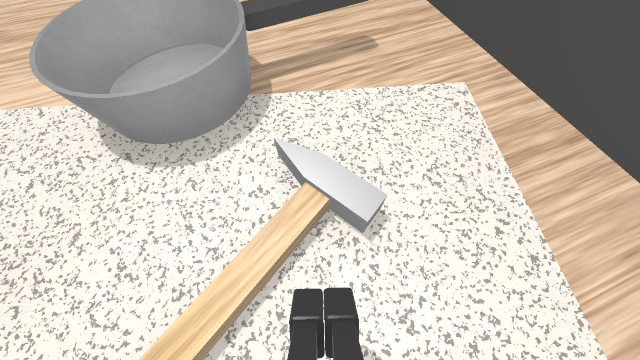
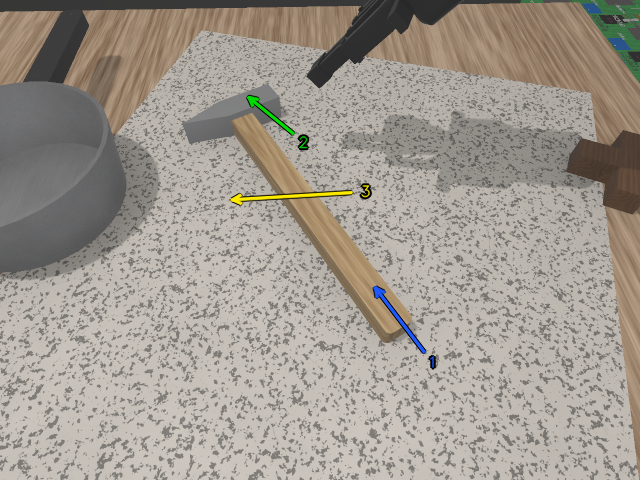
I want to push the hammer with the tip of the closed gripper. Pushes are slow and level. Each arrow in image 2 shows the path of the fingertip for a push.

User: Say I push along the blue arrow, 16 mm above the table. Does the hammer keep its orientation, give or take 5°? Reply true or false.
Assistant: true
